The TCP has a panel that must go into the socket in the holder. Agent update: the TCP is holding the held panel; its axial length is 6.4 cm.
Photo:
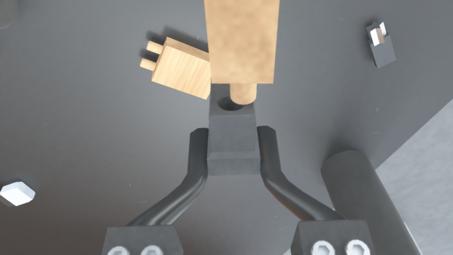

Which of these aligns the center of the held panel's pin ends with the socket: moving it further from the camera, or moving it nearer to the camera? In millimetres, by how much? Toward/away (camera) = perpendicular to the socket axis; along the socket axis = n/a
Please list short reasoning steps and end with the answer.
Leading end at [243, 78], socket at [231, 86]
Gap along the axis ≈ 2.9 mm
Pushed straight in, it lands at [243, 86]
Its miss has a component of 0.1 px nearer to the camera
Scale that way ≈ 1.68 px/mm
Offset = 0.1 / 1.68 = 0.1 mm
=> Further, 0.1 mm

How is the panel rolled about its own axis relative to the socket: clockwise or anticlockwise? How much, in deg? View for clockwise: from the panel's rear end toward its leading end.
Clockwise, 4°

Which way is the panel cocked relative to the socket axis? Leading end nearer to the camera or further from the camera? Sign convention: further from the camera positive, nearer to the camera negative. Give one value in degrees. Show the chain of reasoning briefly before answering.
If it were straight, the panel would be seen about 60° from end-on
It's seen about 51° from end-on
Its rear end leans 60 - 51 = 9° nearer to the camera, so its leading end points further from the camera
=> 9

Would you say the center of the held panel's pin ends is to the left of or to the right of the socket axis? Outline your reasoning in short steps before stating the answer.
Leading end at [243, 78], socket at [231, 86]
Gap along the axis ≈ 2.9 mm
Pushed straight in, it lands at [243, 86]
Its miss has a component of 12.7 px to the right
Scale that way ≈ 3.17 px/mm
Offset = 12.7 / 3.17 = 4.0 mm
=> Right

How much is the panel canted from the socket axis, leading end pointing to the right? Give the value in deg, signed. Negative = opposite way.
0
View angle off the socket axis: 58°
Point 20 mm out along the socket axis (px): [229, 25]
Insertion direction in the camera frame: [0.04, 0.78, 0.62]
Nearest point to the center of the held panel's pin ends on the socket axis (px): [230, 78]
